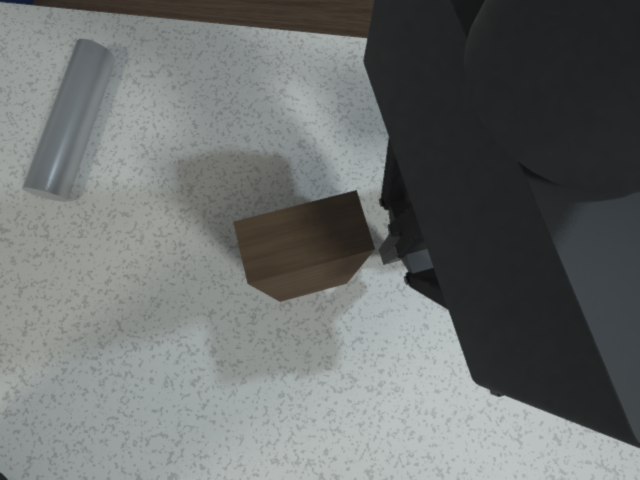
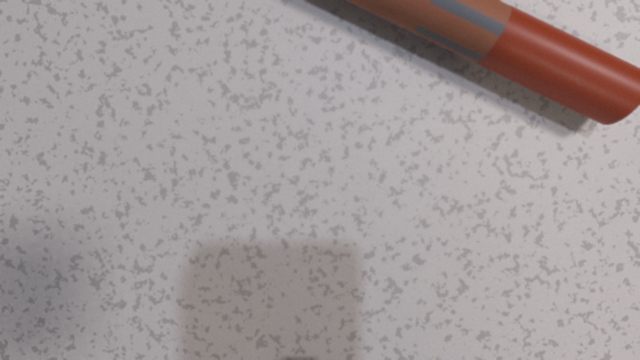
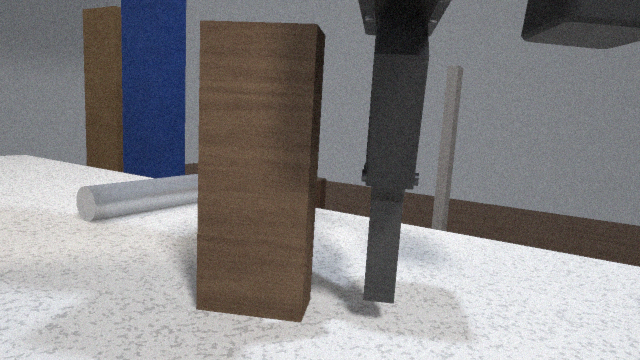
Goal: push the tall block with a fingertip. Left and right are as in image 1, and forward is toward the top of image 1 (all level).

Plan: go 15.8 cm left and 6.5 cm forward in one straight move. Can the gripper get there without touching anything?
No.
